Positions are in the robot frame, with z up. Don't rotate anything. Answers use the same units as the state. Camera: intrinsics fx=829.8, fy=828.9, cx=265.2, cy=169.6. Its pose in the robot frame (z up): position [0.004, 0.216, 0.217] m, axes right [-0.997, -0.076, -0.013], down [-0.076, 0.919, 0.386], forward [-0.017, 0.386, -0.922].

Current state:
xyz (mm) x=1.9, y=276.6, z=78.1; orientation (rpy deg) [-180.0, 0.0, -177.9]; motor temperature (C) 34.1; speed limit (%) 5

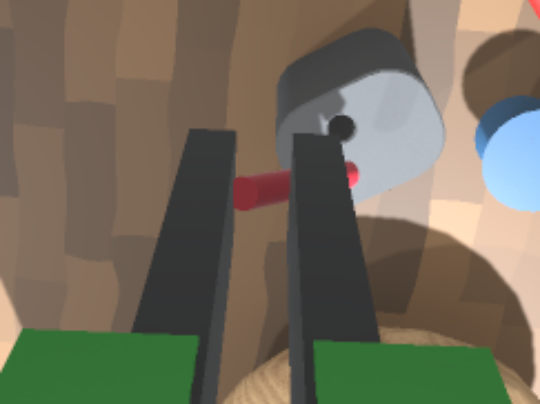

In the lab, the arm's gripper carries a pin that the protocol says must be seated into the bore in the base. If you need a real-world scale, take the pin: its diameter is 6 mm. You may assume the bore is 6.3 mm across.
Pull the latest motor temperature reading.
34.1 C

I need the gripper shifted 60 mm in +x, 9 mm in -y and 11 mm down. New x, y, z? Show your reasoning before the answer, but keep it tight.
Now at x=1.9, y=276.6, z=78.1
Move by x=60.0, y=-9.0, z=-11.0
x: 1.9 + 60.0 = 61.9
y: 276.6 - 9.0 = 267.6
z: 78.1 - 11.0 = 67.1
Answer: x=61.9, y=267.6, z=67.1

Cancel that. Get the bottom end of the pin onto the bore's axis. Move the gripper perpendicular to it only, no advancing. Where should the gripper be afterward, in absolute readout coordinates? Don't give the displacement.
x=2.8, y=270.6, z=78.1
